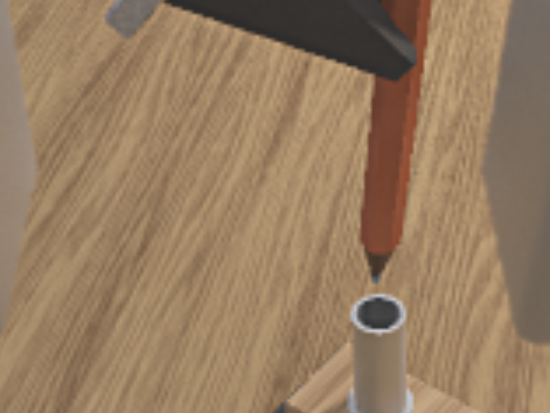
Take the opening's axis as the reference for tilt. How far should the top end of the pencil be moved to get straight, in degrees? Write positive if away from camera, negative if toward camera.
+5°

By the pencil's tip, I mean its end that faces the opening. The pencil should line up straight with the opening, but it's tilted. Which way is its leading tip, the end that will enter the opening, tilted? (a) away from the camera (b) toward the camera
a

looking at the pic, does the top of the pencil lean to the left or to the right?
right

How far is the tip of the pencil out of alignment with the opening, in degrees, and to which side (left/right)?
5 degrees, left

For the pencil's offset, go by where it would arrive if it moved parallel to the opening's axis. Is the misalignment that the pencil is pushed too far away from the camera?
No

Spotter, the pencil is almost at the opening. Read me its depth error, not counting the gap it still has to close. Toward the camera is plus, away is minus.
+2.8 mm

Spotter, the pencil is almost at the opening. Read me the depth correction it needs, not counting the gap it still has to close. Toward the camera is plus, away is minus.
-2.8 mm
